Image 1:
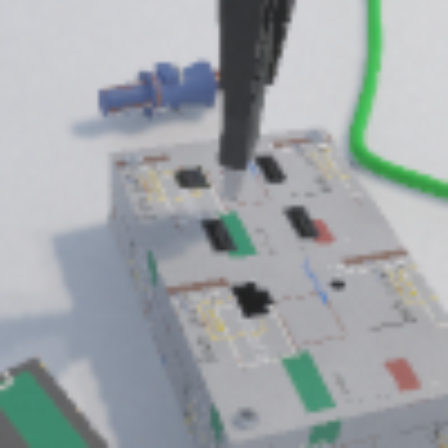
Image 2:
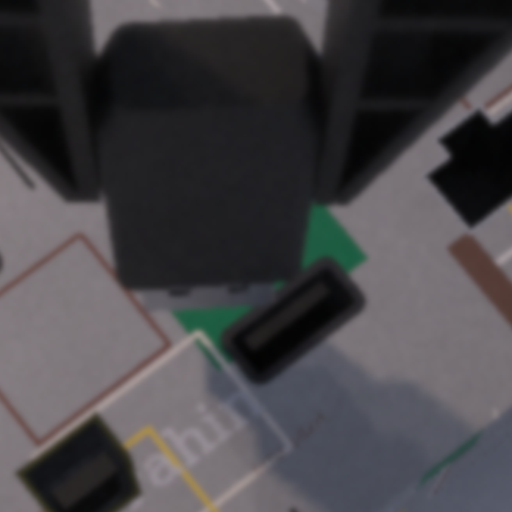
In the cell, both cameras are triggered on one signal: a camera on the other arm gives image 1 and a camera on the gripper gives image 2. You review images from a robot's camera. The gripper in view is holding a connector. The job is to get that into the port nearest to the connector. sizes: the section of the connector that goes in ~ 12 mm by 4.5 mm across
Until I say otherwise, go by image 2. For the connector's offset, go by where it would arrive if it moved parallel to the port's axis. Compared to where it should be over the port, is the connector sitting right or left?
left
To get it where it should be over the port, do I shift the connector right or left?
right
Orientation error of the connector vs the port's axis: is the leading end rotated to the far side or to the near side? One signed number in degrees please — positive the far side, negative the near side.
0.0
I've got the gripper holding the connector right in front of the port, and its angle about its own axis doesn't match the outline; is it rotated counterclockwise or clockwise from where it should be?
It's rotated 34.4° clockwise from where it should be.
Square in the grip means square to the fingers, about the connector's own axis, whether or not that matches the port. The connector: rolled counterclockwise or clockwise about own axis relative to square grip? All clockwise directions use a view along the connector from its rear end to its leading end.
Counterclockwise
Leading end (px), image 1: (233, 188)
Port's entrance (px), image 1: (218, 235)
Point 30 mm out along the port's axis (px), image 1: (229, 147)
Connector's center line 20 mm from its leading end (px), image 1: (241, 128)
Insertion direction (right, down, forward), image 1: [-0.10, 0.73, 0.68]
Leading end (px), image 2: (206, 285)
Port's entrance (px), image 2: (293, 320)
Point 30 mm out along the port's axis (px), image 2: (309, 221)
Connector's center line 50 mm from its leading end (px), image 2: (208, 71)
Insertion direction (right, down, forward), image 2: [-0.03, 0.19, 0.98]
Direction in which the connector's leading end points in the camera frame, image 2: [-0.03, 0.19, 0.98]
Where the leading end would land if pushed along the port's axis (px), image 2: (206, 317)
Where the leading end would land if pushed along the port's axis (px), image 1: (229, 217)
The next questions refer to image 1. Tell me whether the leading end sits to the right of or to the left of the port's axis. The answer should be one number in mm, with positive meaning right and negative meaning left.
2.4
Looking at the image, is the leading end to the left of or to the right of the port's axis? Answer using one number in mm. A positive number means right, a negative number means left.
2.4
